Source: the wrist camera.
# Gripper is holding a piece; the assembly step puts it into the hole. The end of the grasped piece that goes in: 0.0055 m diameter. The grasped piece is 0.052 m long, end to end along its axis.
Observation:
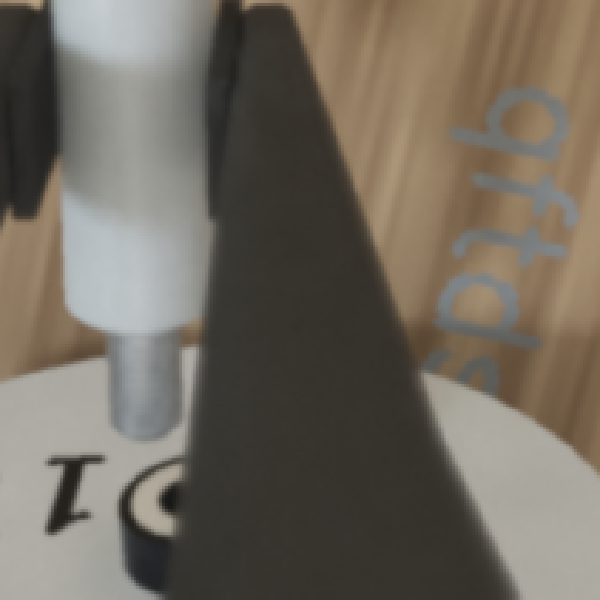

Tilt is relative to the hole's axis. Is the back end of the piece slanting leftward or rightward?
It slants rightward.
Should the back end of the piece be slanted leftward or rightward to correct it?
It should be slanted leftward.
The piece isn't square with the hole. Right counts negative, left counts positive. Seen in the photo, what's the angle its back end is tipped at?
-4.1°
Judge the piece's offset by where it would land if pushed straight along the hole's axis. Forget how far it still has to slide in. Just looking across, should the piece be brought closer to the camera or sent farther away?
farther away
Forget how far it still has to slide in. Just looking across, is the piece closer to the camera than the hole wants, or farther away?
closer
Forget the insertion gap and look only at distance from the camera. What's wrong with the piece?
Too close to the camera.
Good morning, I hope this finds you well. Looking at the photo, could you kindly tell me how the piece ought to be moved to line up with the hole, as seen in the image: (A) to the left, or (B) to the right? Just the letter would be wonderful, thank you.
B
